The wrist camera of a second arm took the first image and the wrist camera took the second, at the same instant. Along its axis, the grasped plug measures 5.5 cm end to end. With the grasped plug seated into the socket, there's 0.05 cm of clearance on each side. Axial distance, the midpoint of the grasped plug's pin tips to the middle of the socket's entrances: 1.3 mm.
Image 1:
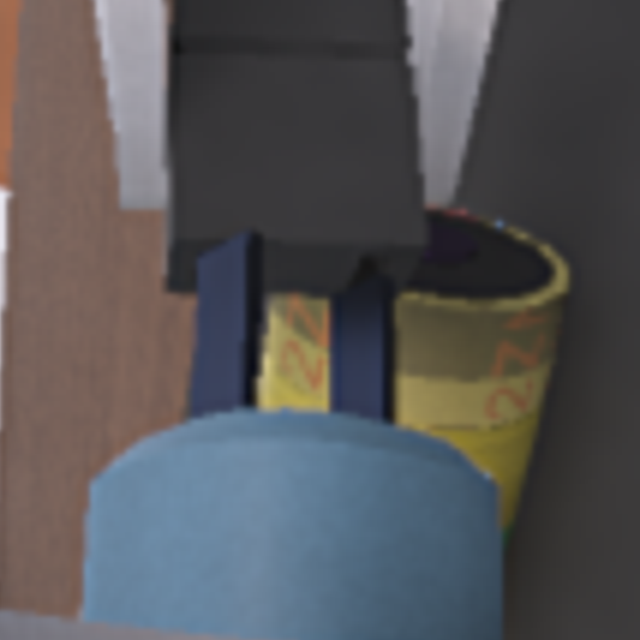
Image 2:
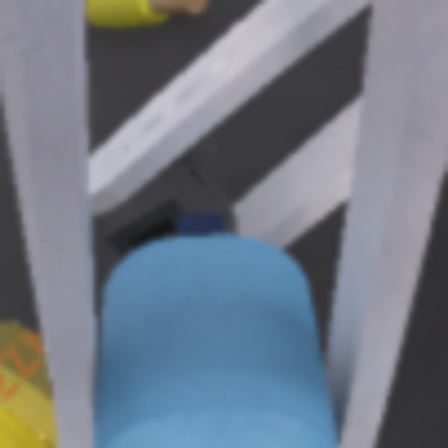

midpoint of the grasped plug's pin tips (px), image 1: (298, 263)
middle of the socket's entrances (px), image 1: (291, 270)
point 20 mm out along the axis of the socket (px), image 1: (296, 517)
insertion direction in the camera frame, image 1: [0.00, -0.93, 0.37]
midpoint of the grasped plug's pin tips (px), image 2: (203, 253)
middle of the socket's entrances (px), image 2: (177, 263)
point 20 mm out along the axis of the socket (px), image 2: (180, 347)
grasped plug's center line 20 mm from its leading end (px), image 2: (208, 332)
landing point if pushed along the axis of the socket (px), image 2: (203, 248)
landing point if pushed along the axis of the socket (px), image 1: (298, 247)

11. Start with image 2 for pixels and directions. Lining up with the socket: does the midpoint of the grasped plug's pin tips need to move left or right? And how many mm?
4.0 mm left

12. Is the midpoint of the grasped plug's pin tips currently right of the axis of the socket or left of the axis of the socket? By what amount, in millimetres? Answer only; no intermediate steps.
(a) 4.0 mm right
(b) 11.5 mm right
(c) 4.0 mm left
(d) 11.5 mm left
a

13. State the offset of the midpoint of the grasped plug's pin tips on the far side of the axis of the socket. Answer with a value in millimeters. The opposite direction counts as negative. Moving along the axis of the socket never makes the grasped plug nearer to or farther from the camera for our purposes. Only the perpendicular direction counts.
-2.4

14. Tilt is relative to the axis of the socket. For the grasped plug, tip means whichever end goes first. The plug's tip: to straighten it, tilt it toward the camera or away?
Toward, by 2°.

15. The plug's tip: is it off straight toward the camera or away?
Away, by 2°.

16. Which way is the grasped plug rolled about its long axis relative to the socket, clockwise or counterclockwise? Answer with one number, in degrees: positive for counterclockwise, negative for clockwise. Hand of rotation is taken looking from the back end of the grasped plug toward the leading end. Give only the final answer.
-30

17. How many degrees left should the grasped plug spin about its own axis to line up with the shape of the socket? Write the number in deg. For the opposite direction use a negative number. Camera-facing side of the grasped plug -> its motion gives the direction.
30
